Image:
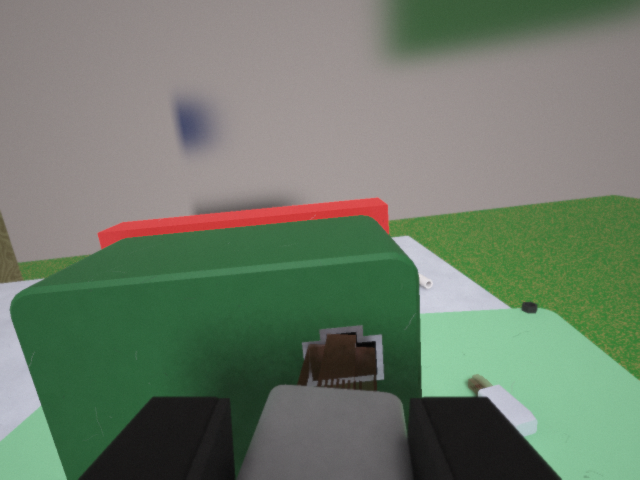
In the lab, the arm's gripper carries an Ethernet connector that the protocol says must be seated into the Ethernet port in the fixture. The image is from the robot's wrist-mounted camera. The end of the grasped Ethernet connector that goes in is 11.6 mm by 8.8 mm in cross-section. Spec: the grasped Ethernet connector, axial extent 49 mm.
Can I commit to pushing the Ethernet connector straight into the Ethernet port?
No. Swing the Ethernet connector's back end 8.5° right and 2.1° away from the camera, pivoting on its tip. Turn it 5.2° counterclockwise, as seen from its back end. Move the Ethernet connector 1 mm away from the camera. Then guide it straight in.
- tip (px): (341, 361)
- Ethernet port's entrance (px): (343, 361)
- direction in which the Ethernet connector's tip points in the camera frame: [0.12, -0.24, 0.96]
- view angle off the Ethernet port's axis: 34.0°
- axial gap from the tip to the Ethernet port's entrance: 1 mm
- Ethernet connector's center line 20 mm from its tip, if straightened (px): (355, 455)
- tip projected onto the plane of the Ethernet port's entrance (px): (340, 358)
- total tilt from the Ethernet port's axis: 8.8°
